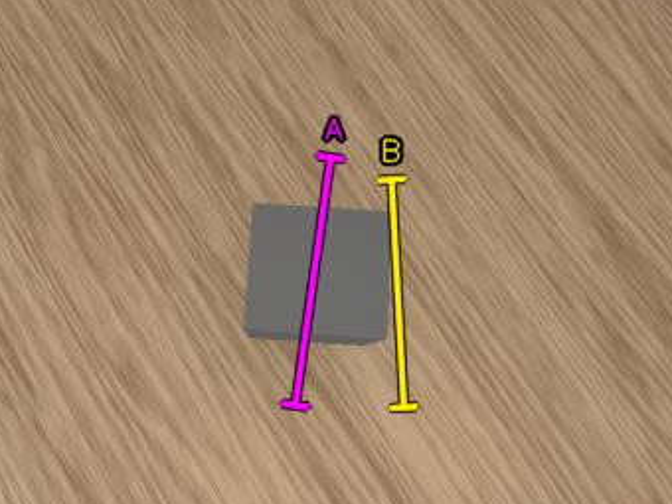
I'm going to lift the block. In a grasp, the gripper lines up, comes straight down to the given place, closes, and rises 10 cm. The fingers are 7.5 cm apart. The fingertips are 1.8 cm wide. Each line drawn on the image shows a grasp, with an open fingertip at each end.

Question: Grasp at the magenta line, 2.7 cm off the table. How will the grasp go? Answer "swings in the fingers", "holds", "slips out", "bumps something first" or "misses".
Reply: holds
